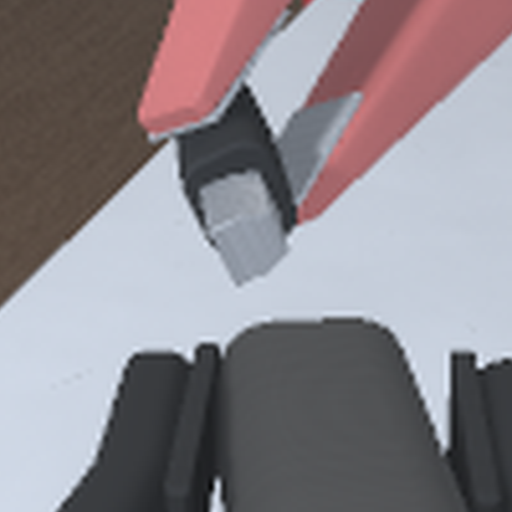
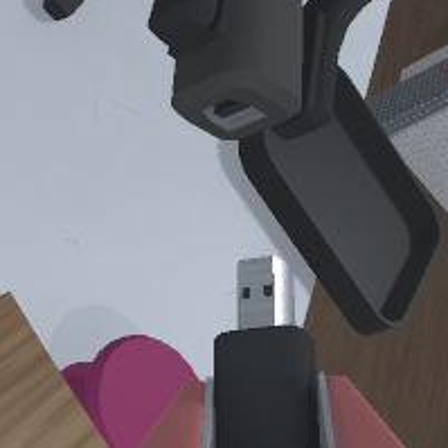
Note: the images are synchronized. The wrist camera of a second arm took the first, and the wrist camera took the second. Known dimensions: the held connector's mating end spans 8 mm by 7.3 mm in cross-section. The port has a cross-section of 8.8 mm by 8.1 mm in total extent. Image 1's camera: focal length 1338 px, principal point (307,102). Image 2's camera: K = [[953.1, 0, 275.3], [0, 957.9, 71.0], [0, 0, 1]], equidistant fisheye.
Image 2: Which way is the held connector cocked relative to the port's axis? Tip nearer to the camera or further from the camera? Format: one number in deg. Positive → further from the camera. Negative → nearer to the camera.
1
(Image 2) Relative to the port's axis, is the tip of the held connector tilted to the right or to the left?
Left
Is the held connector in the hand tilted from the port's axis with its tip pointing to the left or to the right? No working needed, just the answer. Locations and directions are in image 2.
Left
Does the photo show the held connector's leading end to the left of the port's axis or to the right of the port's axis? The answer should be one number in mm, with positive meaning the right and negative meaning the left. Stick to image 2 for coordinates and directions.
6.1
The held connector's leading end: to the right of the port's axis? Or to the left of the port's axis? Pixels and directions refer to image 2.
Right
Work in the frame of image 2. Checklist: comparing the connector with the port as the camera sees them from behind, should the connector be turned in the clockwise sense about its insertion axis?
No
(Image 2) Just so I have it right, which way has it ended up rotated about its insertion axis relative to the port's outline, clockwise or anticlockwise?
Clockwise
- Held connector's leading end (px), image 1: (251,247)
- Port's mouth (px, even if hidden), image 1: (314,407)
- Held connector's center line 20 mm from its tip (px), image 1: (234,175)
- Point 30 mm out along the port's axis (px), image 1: (282,274)
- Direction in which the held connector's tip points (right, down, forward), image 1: [0.14, 0.35, -0.92]
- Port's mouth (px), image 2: (231,114)
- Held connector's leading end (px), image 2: (262,265)
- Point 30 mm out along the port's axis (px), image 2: (222,281)
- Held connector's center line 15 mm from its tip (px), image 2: (265,357)
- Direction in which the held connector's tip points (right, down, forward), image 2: [-0.03, -0.83, 0.56]
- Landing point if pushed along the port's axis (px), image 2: (267,114)
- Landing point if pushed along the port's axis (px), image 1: (275,364)
